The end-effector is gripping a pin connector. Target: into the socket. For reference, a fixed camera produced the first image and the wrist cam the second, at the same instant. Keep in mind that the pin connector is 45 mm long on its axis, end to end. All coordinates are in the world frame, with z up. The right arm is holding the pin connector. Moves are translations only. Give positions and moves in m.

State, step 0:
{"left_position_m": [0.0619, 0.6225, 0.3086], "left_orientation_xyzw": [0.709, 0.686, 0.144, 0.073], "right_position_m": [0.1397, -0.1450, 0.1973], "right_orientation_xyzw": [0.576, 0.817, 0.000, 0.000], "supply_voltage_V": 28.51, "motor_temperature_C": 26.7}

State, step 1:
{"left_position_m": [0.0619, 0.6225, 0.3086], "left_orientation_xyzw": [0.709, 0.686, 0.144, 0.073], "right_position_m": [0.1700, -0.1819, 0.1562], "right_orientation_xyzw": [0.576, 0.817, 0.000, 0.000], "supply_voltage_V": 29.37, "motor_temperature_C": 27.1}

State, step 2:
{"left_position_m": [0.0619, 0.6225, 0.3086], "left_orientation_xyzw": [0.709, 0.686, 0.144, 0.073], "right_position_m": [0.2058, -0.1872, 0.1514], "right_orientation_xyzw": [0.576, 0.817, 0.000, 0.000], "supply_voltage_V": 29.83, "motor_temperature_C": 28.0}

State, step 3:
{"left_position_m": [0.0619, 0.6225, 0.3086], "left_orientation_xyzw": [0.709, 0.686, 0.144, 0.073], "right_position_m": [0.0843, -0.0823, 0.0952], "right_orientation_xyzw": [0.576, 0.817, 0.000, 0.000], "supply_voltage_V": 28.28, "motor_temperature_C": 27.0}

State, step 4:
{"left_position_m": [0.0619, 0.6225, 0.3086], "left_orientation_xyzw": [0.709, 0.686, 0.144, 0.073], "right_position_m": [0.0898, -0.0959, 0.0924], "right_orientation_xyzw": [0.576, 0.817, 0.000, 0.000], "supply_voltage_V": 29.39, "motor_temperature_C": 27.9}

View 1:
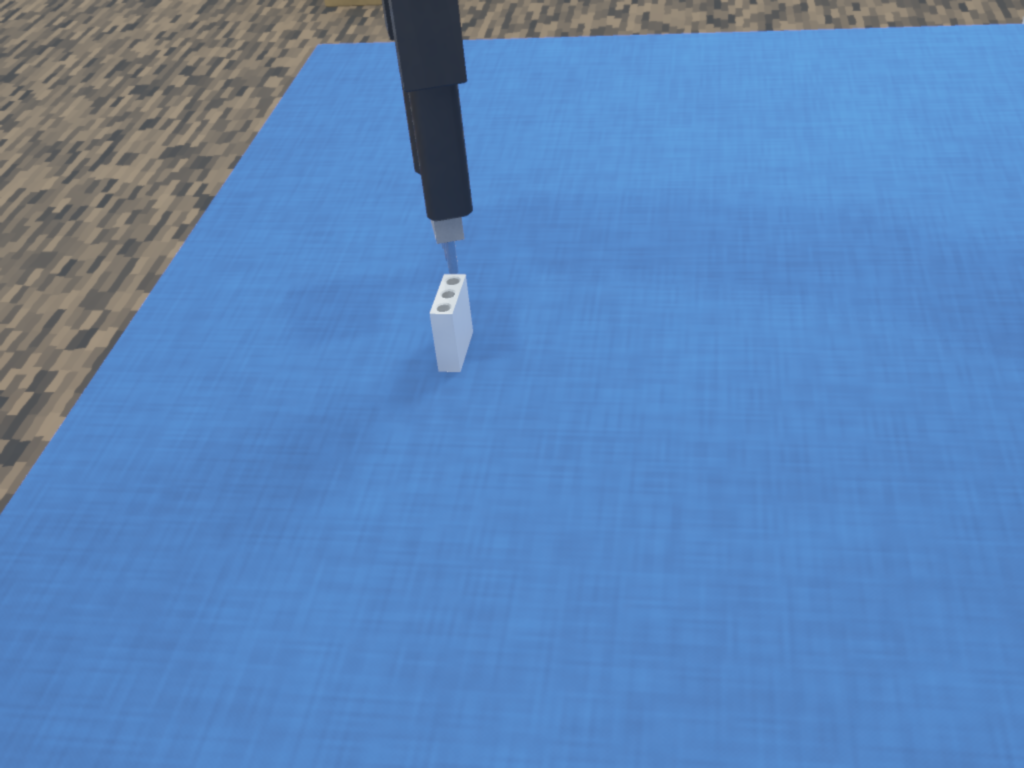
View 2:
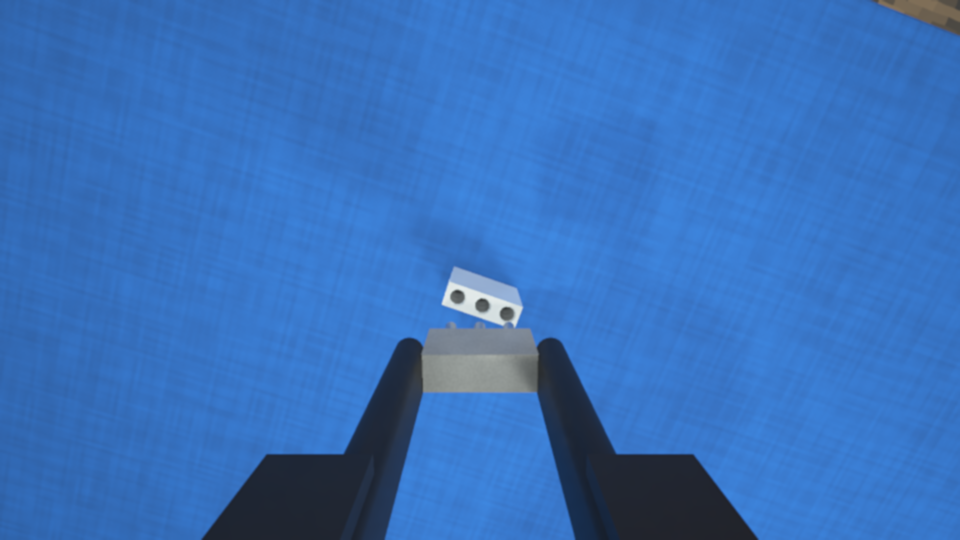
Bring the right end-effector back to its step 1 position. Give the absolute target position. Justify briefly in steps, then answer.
Now at [0.0898, -0.0959, 0.0924]
Move by [0.0802, -0.0860, 0.0638]
x: 0.0898 + 0.0802 = 0.1700
y: -0.0959 - 0.0860 = -0.1819
z: 0.0924 + 0.0638 = 0.1562
Answer: [0.1700, -0.1819, 0.1562]
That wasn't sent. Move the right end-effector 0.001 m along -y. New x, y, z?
[0.0898, -0.0969, 0.0924]
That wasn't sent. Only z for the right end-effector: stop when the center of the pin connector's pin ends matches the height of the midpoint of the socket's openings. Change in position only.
[0.0000, 0.0000, -0.0201]
